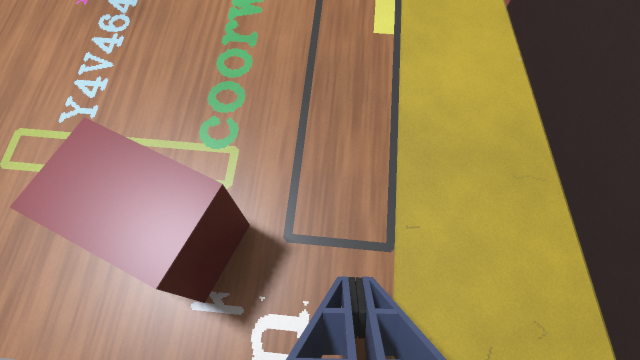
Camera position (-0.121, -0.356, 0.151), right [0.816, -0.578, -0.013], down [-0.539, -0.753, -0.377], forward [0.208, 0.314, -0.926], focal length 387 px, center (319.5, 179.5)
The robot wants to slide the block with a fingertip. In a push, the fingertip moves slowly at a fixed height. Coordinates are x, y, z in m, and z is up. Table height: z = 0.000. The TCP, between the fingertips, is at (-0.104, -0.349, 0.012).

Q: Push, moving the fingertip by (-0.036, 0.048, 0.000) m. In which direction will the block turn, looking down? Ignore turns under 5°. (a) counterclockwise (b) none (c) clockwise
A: b

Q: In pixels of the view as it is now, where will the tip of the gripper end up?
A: (199, 237)

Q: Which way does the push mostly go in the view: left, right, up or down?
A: left

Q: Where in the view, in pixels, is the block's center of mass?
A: (149, 217)

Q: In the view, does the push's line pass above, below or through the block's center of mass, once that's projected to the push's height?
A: Through it
